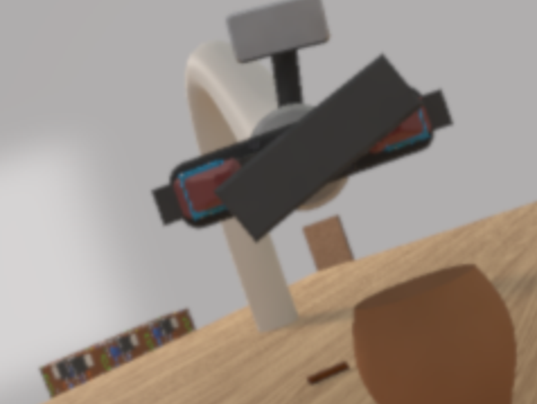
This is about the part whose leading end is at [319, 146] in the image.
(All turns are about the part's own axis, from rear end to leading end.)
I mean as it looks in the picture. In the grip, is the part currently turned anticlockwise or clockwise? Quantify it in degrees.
anticlockwise, 20°
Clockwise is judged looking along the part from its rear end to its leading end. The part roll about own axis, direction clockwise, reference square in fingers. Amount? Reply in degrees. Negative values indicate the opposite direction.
20
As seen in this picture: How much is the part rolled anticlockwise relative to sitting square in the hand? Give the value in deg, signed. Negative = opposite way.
20
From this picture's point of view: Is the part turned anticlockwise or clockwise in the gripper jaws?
anticlockwise
